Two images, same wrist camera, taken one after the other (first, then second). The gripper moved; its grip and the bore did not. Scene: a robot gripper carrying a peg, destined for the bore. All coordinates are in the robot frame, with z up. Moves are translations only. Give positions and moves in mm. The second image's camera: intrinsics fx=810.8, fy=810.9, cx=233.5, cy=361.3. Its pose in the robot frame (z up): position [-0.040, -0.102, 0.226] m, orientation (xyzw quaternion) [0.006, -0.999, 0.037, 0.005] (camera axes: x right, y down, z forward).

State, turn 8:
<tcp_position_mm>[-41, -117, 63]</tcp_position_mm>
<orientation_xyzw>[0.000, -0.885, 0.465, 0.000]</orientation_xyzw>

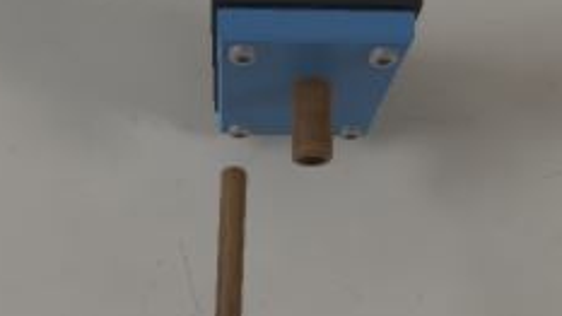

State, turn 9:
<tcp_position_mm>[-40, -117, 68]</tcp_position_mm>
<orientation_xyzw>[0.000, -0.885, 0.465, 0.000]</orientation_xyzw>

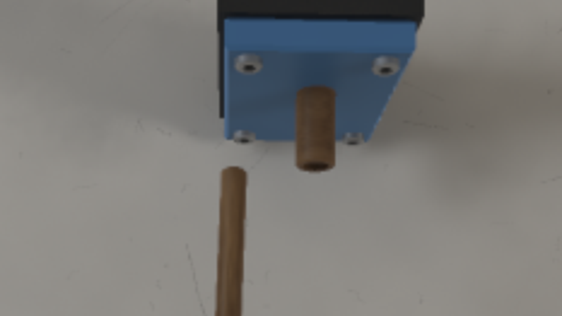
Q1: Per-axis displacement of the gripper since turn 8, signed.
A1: [1, 0, 5]
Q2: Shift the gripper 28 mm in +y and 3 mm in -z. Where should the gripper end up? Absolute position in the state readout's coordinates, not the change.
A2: [-40, -89, 65]
